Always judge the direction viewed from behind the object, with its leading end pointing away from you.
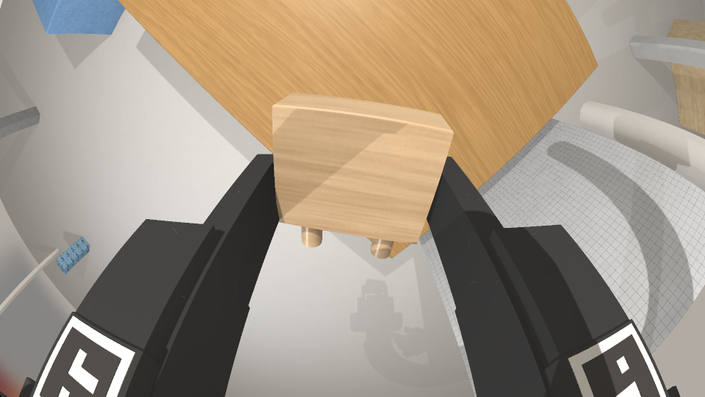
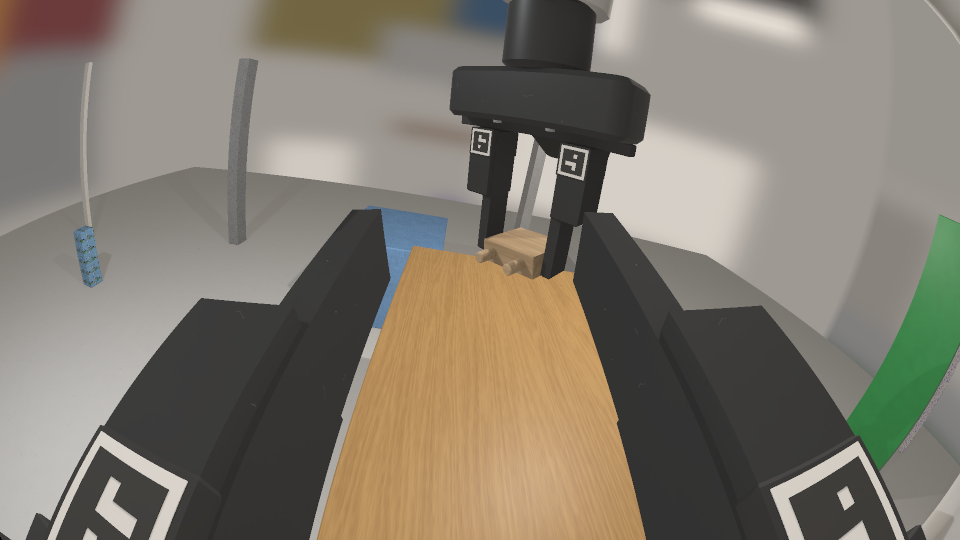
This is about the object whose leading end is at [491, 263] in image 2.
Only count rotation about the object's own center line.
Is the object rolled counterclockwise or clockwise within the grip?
Clockwise

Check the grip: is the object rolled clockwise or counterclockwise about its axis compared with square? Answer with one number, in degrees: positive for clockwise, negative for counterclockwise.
6

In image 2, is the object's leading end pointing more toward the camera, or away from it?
Toward
